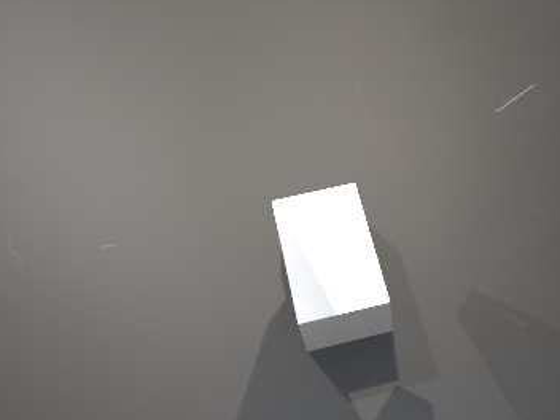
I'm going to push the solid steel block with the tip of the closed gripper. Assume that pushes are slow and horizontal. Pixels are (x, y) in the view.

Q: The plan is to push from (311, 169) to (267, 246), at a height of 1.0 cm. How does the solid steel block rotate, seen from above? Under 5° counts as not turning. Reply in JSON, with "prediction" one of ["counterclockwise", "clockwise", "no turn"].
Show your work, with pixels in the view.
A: In the view, it goes mostly down.
The center of mass is at (331, 265).
The push's line passes left of the center of mass.
Pushing down, left of the center of mass, turns it counterclockwise.
Answer: {"prediction": "counterclockwise"}
